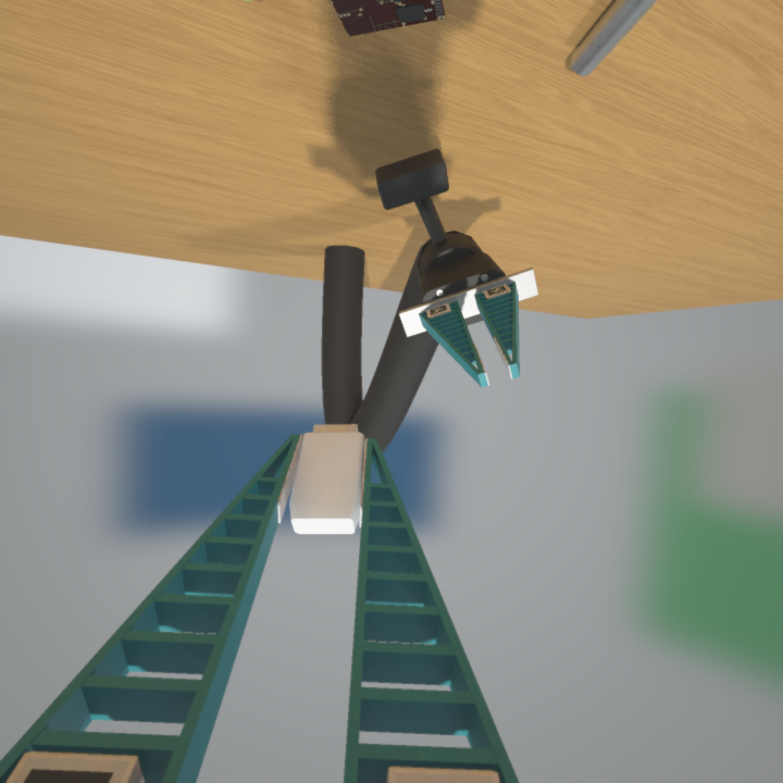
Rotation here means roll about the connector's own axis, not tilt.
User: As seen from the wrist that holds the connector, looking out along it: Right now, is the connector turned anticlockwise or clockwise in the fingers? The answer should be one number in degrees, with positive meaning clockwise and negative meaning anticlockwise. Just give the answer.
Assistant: -6
